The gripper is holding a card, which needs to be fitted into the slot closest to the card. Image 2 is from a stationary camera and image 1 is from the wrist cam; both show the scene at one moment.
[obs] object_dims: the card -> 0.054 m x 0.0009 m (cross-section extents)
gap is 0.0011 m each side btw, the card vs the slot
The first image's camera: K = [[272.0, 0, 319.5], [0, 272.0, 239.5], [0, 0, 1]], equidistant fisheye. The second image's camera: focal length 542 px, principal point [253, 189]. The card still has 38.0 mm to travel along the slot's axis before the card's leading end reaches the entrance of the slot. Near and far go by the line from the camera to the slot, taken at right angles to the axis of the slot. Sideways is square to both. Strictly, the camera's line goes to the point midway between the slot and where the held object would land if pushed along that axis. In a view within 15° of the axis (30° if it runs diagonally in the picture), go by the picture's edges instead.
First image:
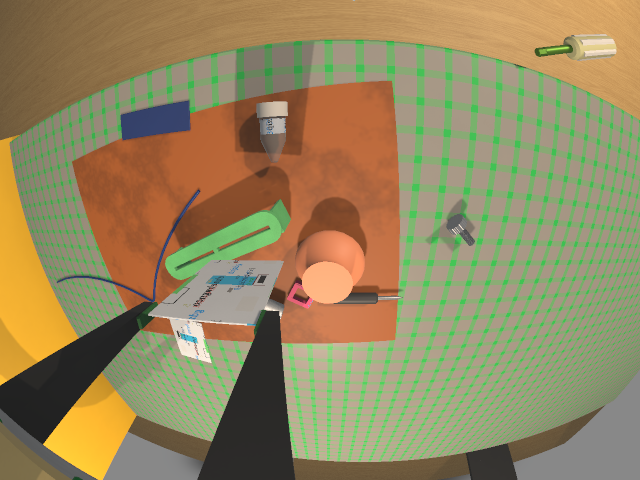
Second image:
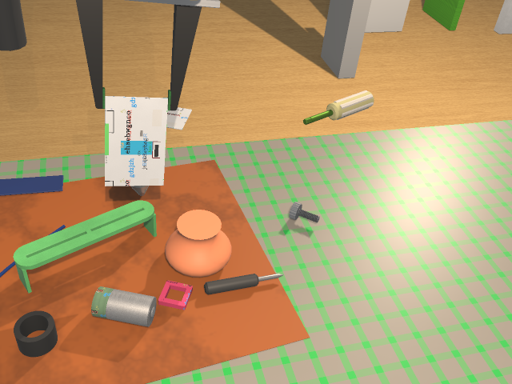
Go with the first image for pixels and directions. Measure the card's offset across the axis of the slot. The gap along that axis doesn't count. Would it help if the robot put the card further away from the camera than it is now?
Yes
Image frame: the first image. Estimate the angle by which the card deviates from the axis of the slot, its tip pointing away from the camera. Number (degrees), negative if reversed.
13
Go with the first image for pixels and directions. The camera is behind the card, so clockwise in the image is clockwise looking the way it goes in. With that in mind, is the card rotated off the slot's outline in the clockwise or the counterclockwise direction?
It's rotated off in the clockwise direction.
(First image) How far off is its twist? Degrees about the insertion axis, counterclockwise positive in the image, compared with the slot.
-24
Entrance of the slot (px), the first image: [241, 239]
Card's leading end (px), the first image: [246, 260]
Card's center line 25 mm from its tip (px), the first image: [236, 272]
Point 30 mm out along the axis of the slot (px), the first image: [228, 256]
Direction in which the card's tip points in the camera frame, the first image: [0.00, -0.23, 0.97]
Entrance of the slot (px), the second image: [118, 218]
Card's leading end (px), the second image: [134, 185]
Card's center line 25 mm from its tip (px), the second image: [135, 161]
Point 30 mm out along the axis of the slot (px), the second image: [115, 195]
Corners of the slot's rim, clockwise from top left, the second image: [90, 229], [142, 207], [144, 209], [91, 230]
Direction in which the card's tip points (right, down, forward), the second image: [-0.12, 0.90, 0.43]
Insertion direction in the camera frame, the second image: [-0.08, 0.78, 0.62]
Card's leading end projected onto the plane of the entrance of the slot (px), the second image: [136, 215]
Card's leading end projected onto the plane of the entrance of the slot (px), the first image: [261, 238]
